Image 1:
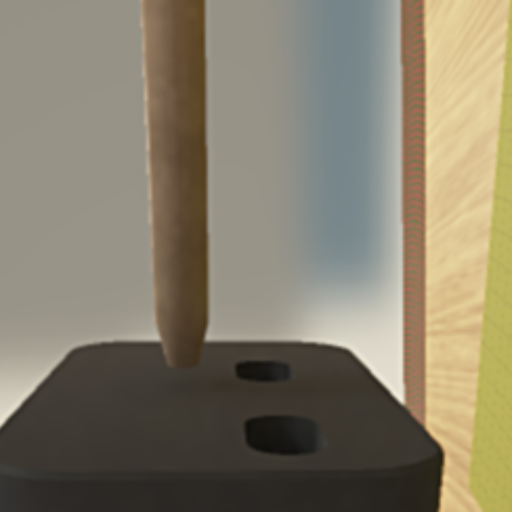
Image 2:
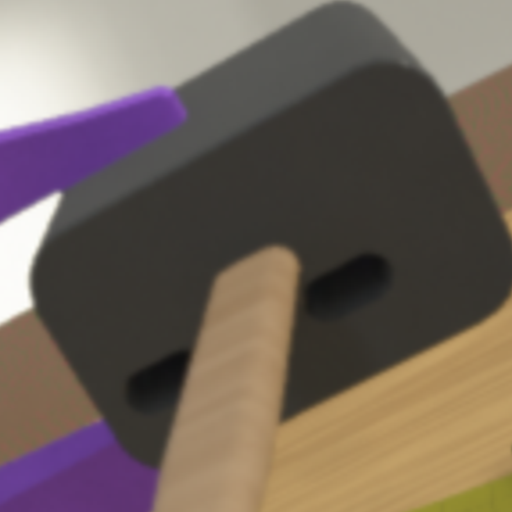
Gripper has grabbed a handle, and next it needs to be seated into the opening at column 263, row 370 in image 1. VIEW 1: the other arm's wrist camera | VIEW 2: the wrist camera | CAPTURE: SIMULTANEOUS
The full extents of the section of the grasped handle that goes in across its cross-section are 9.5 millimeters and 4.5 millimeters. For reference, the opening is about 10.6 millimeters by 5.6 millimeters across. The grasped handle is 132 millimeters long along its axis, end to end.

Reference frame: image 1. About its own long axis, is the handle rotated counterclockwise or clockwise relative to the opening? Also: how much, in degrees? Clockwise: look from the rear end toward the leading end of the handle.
Counterclockwise, 1 degree

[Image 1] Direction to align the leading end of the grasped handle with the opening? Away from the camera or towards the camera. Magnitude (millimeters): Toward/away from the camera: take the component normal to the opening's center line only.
Away, 7.3 mm

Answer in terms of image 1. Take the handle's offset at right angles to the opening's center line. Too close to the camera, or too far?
Too close.

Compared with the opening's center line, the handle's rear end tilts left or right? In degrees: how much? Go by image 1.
0 degrees

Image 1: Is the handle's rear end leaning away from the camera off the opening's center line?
No

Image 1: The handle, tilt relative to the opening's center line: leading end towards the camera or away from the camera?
Away

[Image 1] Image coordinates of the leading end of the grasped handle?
(183, 358)

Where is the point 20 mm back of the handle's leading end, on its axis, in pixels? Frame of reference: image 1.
(176, 105)

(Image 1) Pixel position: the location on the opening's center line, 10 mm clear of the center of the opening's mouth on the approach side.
(265, 264)

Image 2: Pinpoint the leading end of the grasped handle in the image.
(258, 266)

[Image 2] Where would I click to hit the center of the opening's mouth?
(348, 288)

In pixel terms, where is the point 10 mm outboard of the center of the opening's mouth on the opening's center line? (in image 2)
(356, 316)

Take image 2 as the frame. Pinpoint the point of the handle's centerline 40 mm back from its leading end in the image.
(224, 428)

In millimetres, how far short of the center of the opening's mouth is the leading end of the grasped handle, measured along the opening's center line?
2.5 mm

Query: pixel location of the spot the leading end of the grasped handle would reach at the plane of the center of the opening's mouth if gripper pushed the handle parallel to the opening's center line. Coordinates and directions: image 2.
(257, 260)

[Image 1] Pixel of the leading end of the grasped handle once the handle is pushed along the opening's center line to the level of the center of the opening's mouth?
(184, 386)
